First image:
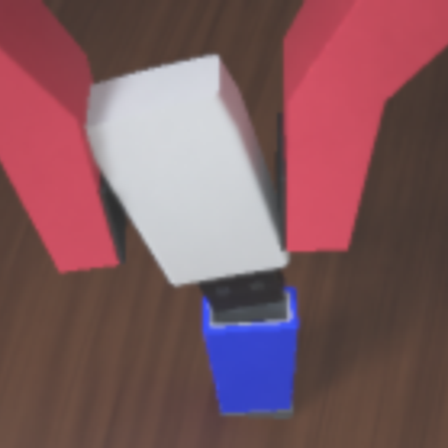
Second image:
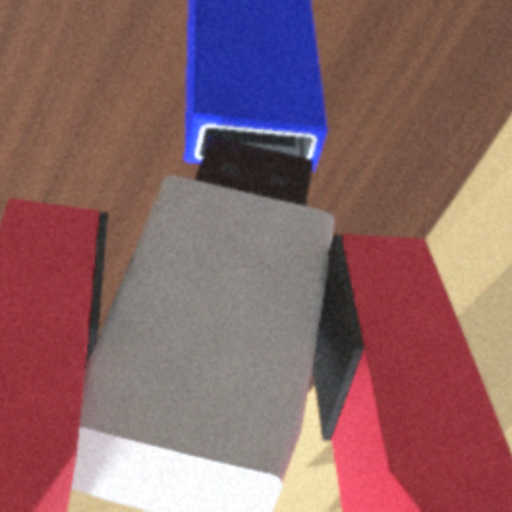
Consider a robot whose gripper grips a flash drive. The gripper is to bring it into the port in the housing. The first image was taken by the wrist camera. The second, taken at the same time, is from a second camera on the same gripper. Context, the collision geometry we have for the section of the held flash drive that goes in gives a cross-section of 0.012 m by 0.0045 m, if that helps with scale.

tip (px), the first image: (249, 296)
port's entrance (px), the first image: (249, 308)
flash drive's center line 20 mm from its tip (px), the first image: (214, 223)
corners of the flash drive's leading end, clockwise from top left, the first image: (212, 291), (285, 279), (286, 301), (212, 313)
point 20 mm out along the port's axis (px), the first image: (246, 256)
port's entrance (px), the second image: (255, 147)
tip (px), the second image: (258, 162)
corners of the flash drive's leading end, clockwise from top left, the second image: (209, 133), (315, 158), (306, 190), (202, 166)
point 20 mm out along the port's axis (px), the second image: (261, 283)
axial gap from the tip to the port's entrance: 3 mm
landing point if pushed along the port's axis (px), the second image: (257, 141)
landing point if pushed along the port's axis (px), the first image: (249, 304)
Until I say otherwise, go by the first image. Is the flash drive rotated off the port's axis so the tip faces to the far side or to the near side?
near side
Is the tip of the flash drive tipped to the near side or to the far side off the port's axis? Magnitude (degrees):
11° to the near side
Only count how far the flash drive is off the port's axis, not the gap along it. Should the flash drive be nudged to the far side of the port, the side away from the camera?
No
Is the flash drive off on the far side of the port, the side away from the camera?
Yes
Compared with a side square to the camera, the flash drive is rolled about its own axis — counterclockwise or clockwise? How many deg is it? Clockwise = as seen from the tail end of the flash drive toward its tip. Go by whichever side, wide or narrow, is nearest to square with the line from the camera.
19° clockwise
